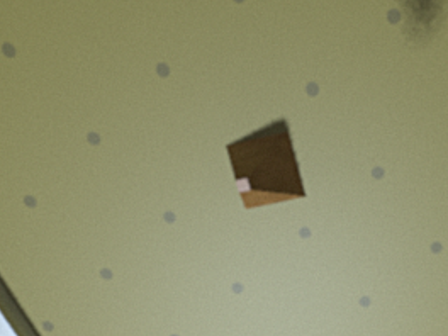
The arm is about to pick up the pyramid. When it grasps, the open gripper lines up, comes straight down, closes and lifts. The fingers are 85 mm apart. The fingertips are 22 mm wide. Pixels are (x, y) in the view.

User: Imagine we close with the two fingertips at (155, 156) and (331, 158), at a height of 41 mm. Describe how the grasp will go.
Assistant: It's held firmly, and lifts cleanly.
